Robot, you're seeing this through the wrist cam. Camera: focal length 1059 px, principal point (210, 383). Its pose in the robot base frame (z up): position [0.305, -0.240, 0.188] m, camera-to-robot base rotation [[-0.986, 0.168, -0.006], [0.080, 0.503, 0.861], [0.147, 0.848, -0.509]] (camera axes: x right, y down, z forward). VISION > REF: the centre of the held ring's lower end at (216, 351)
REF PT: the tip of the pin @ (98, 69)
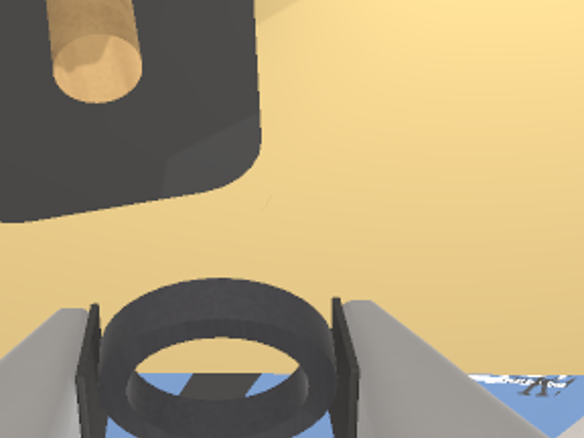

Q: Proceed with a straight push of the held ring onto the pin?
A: Not yet. Tilt the held ring's back end 7 deg to the right and 4 deg away from the viewer, pivoting on its leading end. Move the held ring 8.6 mm to the left. Then guide it straight on.

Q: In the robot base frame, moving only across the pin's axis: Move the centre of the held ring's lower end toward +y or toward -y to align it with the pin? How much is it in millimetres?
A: -y, 2.7 mm

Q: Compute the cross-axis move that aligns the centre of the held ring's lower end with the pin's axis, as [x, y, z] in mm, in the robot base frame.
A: [8.5, -2.7, 0.0]

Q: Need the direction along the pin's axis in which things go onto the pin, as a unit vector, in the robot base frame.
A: [0.00, 0.00, -1.00]
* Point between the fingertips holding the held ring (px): (216, 358)
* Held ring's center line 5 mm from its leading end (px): (217, 389)
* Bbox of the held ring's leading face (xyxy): [100, 275, 332, 414]
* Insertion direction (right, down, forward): [-0.15, -0.85, 0.51]
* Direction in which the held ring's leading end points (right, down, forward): [-0.02, -0.82, 0.56]
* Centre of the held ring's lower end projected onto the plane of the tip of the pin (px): (166, 74)
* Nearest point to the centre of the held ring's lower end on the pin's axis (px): (135, 351)
